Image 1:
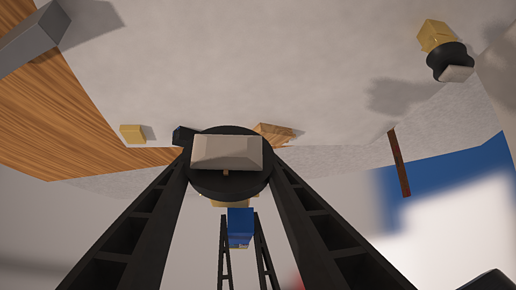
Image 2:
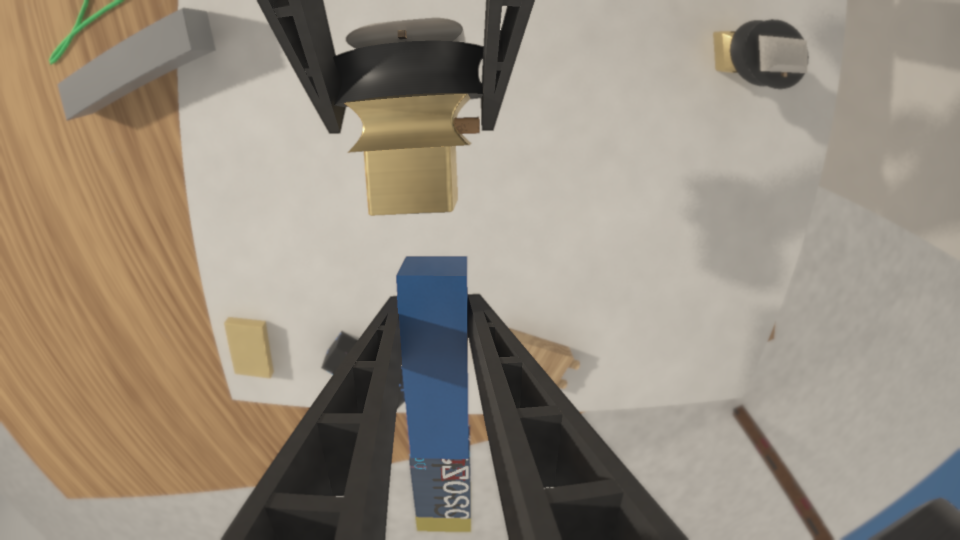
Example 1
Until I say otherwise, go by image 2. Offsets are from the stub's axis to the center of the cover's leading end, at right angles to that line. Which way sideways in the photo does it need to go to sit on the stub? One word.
right

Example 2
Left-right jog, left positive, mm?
-5 mm

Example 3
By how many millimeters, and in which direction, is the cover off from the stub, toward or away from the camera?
18 mm away from the camera

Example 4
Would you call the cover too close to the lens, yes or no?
No

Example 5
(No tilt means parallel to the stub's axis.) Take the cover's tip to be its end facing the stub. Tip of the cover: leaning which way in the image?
Right

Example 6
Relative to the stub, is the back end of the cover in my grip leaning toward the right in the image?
No
